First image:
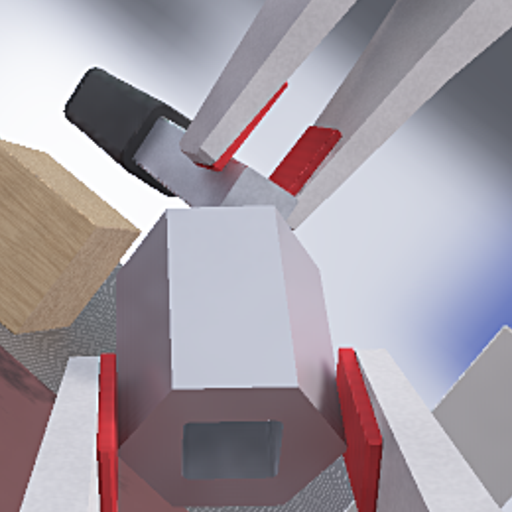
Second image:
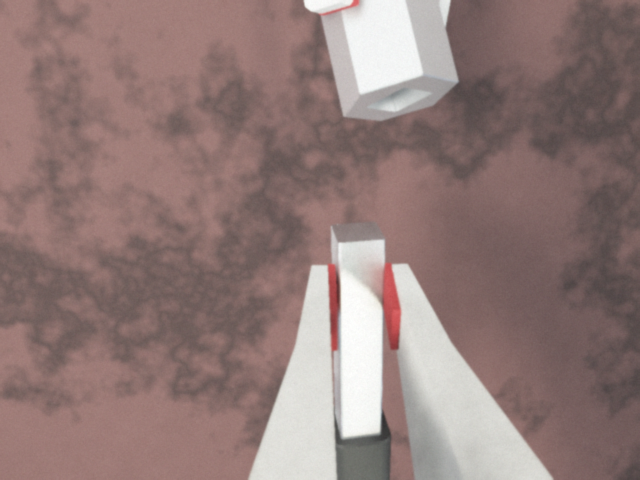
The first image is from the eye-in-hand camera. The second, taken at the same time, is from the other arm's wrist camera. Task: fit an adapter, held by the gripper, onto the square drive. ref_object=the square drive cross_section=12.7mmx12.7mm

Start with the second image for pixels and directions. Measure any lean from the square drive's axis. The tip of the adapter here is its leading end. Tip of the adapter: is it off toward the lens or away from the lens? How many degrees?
Toward the lens, 29°

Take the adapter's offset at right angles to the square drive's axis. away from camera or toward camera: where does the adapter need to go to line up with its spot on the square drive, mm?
toward camera, 13.1 mm

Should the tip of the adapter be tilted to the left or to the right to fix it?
The tip should be tilted to the left.

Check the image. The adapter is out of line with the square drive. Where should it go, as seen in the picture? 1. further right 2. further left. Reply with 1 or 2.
2

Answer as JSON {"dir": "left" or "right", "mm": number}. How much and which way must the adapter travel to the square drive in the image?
{"dir": "left", "mm": 10.7}
